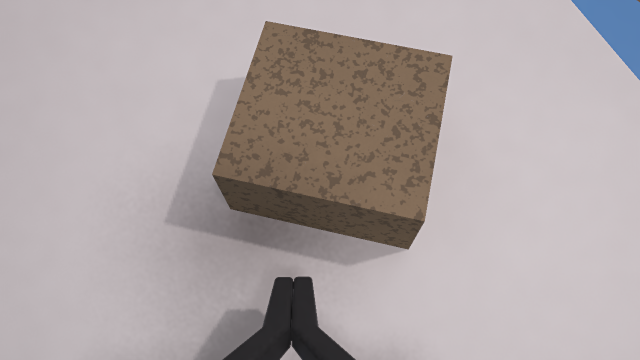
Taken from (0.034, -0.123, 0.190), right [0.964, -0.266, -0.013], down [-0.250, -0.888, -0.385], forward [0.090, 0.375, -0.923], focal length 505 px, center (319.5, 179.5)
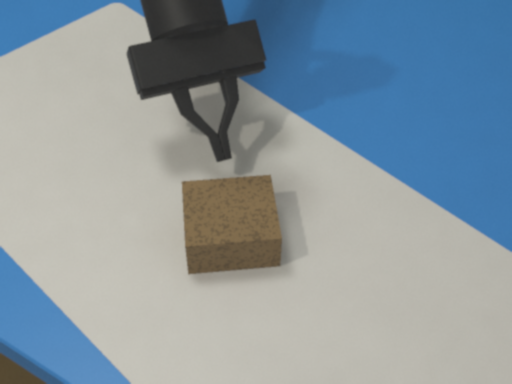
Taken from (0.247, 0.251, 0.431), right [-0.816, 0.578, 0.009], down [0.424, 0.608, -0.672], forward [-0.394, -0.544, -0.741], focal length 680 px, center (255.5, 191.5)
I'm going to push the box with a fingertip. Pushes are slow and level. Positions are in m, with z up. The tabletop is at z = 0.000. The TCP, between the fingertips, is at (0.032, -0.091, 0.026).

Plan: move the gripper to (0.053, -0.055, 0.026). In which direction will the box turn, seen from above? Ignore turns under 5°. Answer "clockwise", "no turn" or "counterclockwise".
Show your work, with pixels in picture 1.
The push goes from (293, 288) to (324, 173).
In picture 1, it goes mostly up.
The center of mass is at (337, 135). Projected to the push's height, it's at (337, 124).
The push's line passes through the center of mass.
Pushing up, through the center of mass, slides it with almost no turn.
Answer: no turn

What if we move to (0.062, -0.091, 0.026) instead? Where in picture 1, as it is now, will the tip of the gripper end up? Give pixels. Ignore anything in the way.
(381, 264)

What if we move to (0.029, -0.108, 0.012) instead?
(300, 346)

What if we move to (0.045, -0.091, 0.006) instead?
(331, 289)
